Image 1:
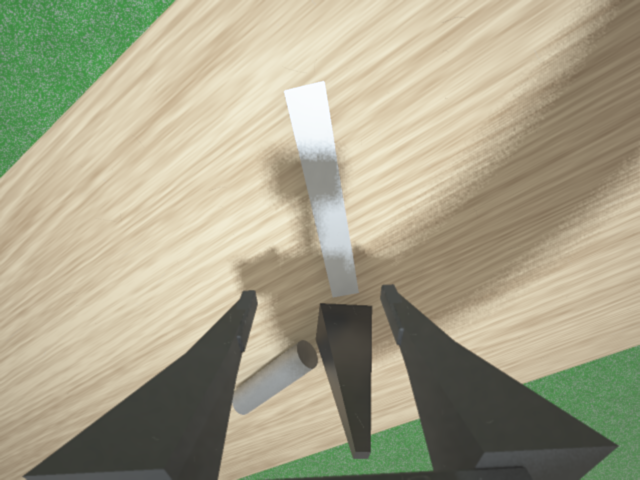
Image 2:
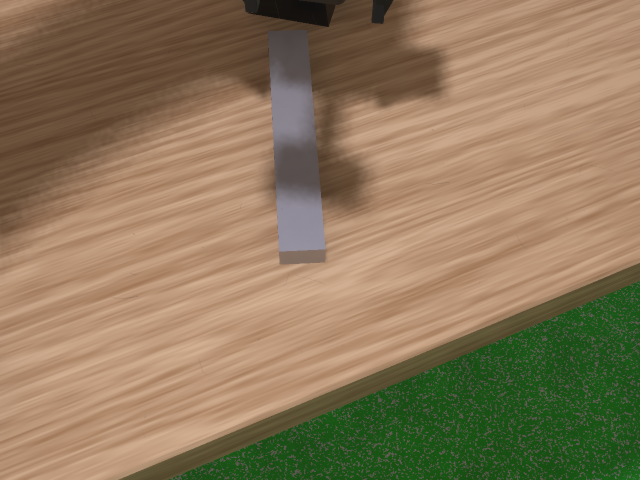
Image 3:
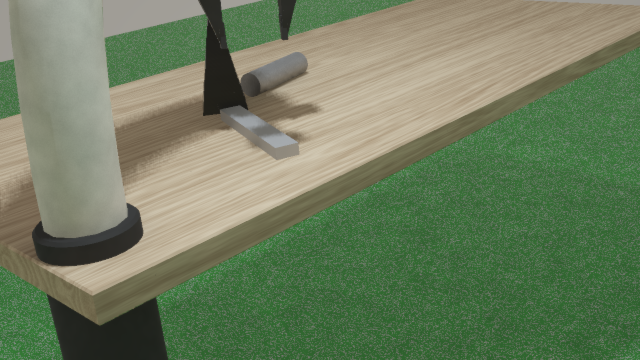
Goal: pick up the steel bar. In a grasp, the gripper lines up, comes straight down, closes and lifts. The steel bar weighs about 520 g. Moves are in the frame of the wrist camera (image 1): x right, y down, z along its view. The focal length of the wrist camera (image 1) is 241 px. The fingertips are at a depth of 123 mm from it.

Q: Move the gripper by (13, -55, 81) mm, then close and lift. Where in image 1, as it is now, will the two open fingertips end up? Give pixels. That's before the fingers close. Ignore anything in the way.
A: (297, 209) and (372, 206)

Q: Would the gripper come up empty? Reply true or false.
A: false

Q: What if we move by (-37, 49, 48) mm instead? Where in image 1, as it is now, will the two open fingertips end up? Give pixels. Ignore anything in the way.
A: (223, 349) and (312, 345)

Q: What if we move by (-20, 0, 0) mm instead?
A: (218, 297) and (342, 291)
